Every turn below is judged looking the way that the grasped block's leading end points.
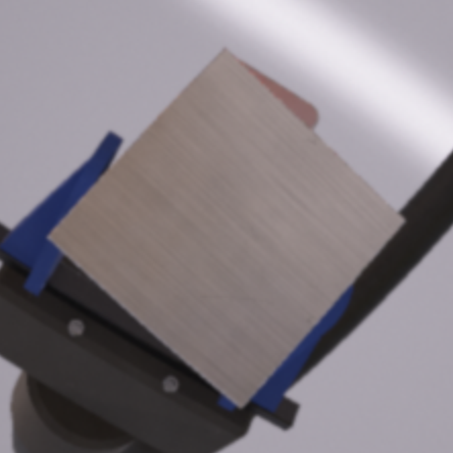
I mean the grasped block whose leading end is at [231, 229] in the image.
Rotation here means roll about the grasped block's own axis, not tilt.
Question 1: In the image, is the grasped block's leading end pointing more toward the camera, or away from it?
toward
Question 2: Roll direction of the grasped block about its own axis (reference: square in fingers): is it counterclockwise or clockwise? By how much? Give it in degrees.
10° counterclockwise
